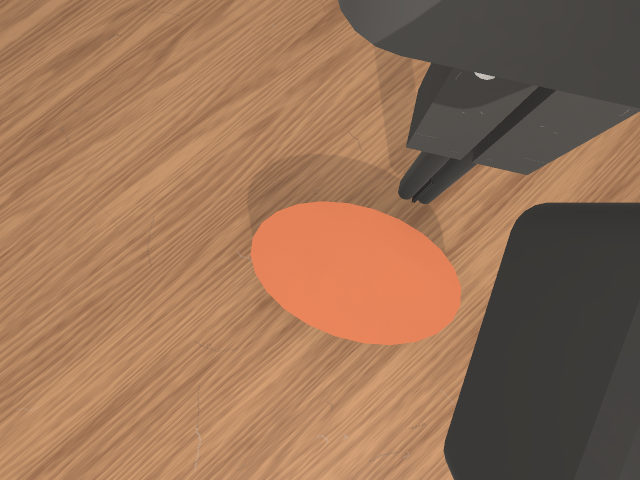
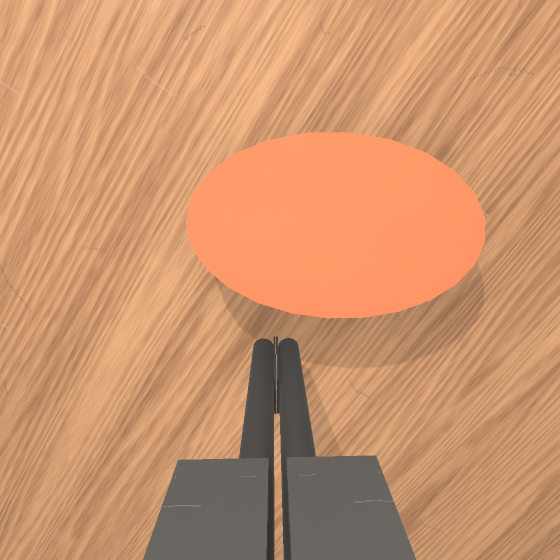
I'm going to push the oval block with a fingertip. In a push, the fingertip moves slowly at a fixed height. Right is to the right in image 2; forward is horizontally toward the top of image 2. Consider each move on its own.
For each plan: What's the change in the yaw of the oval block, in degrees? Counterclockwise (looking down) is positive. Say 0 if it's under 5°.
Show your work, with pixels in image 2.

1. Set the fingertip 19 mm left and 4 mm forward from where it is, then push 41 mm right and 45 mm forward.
Center of mass: (334, 229)
Path: (229, 341) to (335, 230)
Looking along the push, its line passes 1 mm right of the center of mass.
That leaves almost no lever to turn it.
Answer: 0

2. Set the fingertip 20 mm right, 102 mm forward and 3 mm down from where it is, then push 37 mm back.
Center of mass: (334, 229)
Path: (335, 71) to (332, 184)
Looking along the push, its line passes 1 mm right of the center of mass.
That leaves almost no lever to turn it.
Answer: 0

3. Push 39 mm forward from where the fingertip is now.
Center of mass: (334, 229)
Path: (275, 350) to (274, 254)
Looking along the push, its line passes 22 mm left of the center of mass.
Pushing on the left turns it clockwise.
Answer: -20

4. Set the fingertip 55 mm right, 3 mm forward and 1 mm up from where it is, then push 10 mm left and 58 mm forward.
Center of mass: (334, 229)
Path: (411, 343) to (398, 196)
Looking along the push, its line passes 24 mm right of the center of mass.
Pushing on the right turns it counterclockwise.
Answer: 35

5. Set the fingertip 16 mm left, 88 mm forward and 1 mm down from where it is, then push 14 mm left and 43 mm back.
Center of mass: (334, 229)
Path: (226, 113) to (192, 238)
Looking along the push, its line passes 49 mm right of the center of mass.
Pushing on the right turns it counterclockwise.
Answer: 24

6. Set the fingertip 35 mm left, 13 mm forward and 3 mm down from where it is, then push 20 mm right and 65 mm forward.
Center of mass: (334, 229)
Path: (187, 319) to (230, 145)
Looking along the push, its line passes 44 mm left of the center of mass.
Pushing on the left turns it clockwise.
Answer: -38

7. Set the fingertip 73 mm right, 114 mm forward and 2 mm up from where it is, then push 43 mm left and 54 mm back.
Center of mass: (334, 229)
Path: (506, 21) to (359, 198)
Looking along the push, its line passes 1 mm right of the center of mass.
That leaves almost no lever to turn it.
Answer: 0

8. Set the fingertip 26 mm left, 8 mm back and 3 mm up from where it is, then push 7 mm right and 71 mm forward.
Center of mass: (334, 229)
Path: (210, 373) to (220, 192)
Looking along the push, its line passes 42 mm left of the center of mass.
Pushing on the left turns it clockwise.
Answer: -32
